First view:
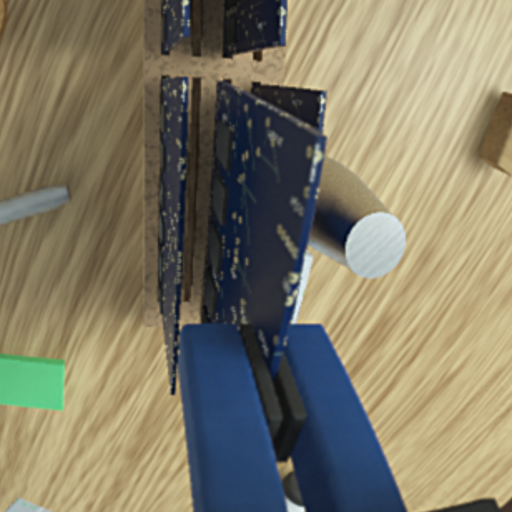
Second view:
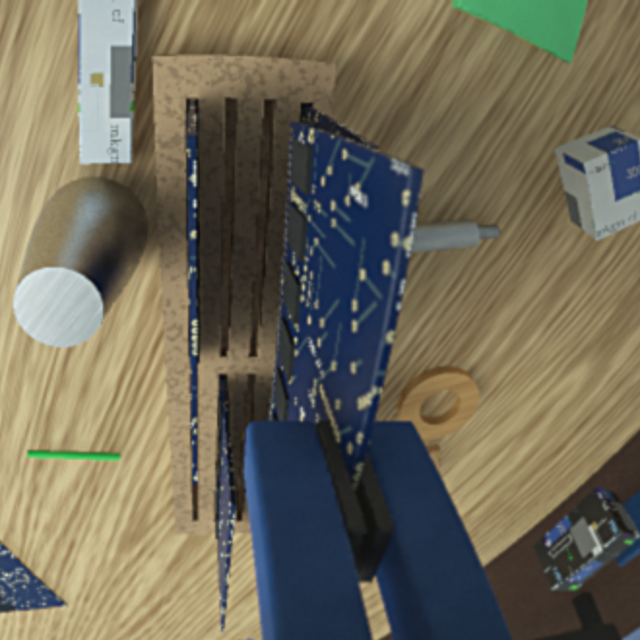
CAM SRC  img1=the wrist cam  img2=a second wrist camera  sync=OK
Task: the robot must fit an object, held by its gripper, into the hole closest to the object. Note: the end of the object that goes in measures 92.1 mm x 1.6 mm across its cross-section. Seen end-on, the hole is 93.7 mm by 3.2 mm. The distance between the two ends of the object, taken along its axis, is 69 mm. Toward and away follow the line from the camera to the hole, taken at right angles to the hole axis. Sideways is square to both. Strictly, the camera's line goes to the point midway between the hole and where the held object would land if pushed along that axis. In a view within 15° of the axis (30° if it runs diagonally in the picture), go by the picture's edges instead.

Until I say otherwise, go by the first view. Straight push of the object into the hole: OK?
No. Swing the object's tail end 2° right and 5° towards the camera, pivoting on its leading end. Then guide it straight in.
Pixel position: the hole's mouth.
(192, 196)
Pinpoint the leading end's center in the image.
(209, 233)
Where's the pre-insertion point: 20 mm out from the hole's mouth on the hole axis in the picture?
(199, 211)
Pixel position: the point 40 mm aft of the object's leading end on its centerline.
(235, 309)
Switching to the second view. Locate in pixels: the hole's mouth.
(261, 241)
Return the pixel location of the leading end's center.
(282, 302)
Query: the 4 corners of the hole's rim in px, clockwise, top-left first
(264, 102), (274, 103), (257, 355), (249, 355)
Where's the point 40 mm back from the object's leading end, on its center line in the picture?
(313, 388)
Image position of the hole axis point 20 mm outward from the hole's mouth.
(269, 266)
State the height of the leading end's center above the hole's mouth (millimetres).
42.6 mm
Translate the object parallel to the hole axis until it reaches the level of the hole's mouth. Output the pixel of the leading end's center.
(262, 241)
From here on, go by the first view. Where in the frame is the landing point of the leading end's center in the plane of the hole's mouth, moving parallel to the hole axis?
(191, 196)
